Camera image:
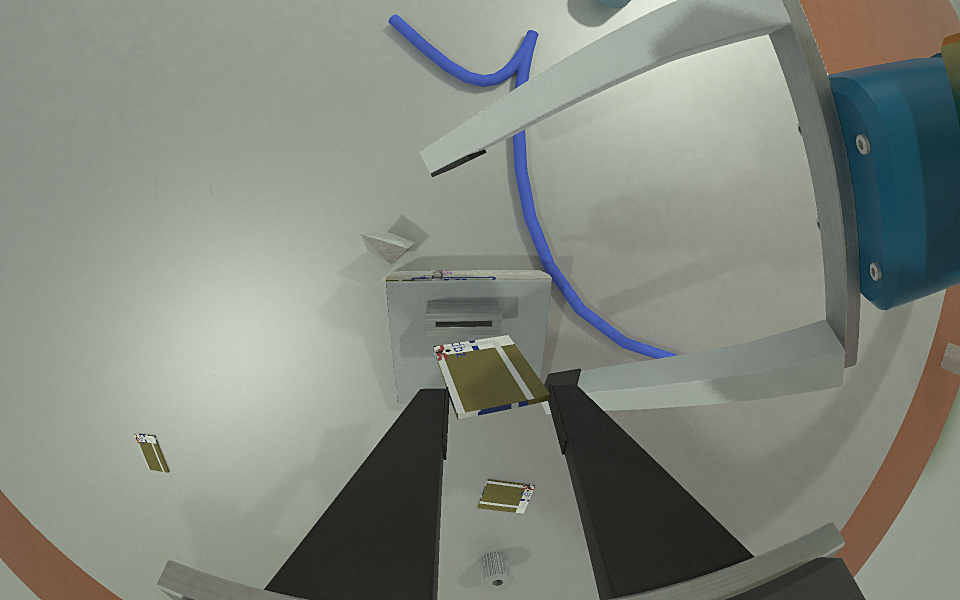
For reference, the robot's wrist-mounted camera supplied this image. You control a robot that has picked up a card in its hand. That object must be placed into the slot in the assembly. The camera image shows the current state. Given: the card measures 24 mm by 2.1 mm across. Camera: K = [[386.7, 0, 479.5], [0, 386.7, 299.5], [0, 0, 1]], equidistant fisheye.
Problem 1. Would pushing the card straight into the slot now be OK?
Not yet. Tilt the card's back end 11° left, pivoting on its leading end. Move the card 1.9 mm left and 17.1 mm to the far side. Then push it straight in.
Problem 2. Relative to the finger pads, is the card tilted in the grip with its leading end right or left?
left
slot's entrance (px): [464, 324]
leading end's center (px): [471, 343]
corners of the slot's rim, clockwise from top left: [435, 322], [492, 321], [492, 326], [435, 327]
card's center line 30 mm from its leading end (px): [502, 402]
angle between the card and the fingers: 14°
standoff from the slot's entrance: 44.7 mm
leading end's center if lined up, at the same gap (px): [470, 387]
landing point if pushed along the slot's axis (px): [464, 287]
